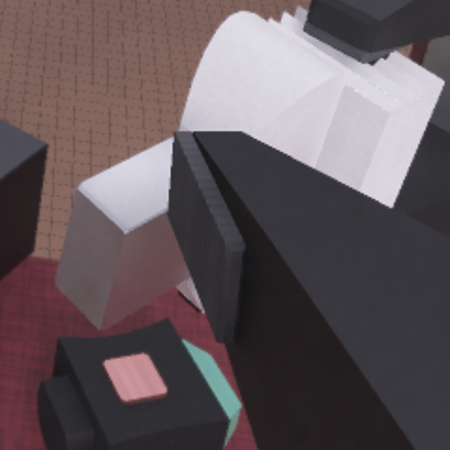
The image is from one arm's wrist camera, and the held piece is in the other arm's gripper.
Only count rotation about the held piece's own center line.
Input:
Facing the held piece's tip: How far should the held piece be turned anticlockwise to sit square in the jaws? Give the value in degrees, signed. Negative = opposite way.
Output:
5.2

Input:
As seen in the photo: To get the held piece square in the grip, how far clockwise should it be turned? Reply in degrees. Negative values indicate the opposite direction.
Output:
-5.2

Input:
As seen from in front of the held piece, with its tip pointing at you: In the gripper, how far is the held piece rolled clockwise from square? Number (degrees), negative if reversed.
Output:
5.2
